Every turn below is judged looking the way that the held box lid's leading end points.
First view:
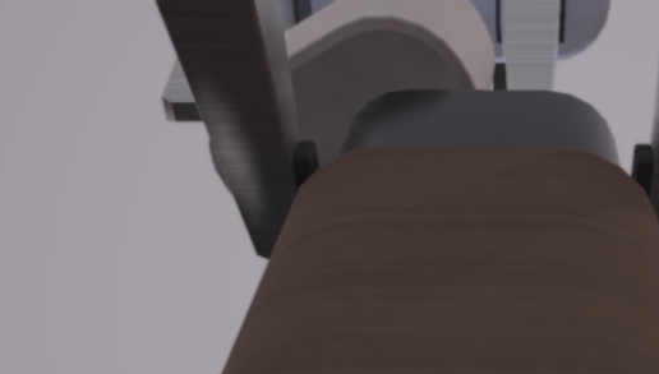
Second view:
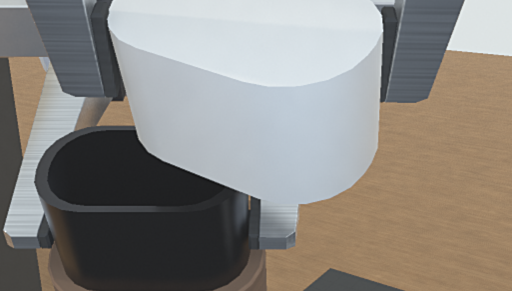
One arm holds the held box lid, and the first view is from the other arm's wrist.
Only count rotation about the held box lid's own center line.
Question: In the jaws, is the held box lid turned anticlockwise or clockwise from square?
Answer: Clockwise
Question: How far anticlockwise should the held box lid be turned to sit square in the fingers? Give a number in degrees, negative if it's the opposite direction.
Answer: 30
